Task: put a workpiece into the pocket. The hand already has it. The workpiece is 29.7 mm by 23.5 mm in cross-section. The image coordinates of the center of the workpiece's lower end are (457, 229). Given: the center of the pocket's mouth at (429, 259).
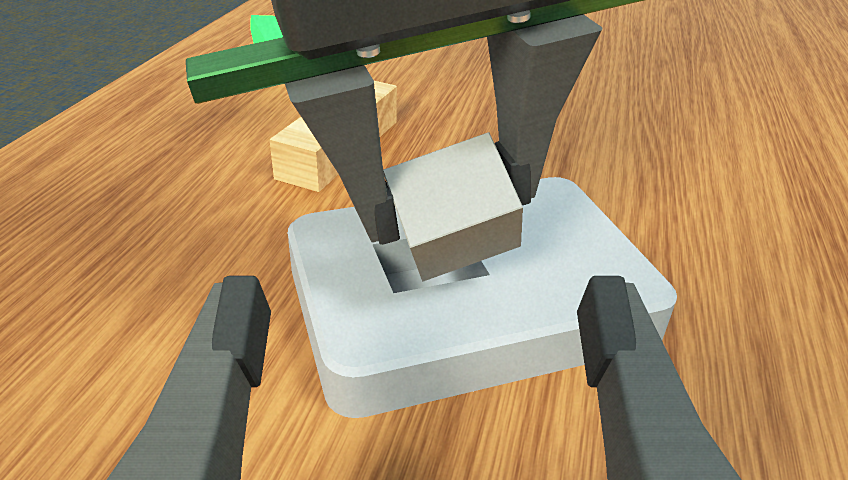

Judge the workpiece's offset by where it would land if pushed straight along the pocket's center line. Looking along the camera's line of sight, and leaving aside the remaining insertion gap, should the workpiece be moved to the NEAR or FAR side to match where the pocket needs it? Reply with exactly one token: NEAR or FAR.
FAR
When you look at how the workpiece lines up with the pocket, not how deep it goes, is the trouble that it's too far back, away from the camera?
No
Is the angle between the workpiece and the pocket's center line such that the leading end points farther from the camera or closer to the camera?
Farther
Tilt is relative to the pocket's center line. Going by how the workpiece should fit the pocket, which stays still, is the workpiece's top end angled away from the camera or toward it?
The top end is angled 31 degrees toward the camera.
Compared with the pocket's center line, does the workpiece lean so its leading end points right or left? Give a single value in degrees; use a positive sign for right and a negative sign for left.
7
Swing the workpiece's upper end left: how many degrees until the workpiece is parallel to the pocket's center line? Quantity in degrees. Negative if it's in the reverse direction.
-7
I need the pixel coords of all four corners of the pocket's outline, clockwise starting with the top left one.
(372, 244), (461, 229), (490, 275), (393, 293)
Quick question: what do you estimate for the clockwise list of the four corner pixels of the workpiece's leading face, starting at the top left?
(397, 212), (491, 178), (521, 246), (422, 282)
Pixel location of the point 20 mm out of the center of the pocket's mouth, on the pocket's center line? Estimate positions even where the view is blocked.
(432, 207)
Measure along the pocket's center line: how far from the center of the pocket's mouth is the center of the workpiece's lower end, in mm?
19.9 mm
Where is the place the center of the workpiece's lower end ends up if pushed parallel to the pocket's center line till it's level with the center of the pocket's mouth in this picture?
(453, 281)
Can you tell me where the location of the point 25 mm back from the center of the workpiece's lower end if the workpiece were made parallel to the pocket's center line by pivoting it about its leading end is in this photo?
(464, 153)
